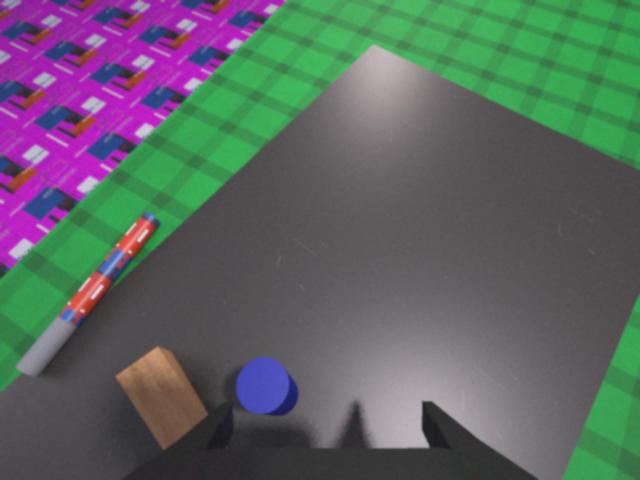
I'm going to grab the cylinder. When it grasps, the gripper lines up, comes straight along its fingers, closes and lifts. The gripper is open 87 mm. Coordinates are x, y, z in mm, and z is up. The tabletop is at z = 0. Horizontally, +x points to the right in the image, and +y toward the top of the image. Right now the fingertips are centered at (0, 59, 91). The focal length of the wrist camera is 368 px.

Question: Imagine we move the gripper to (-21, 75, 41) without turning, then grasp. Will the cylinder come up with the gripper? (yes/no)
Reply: yes
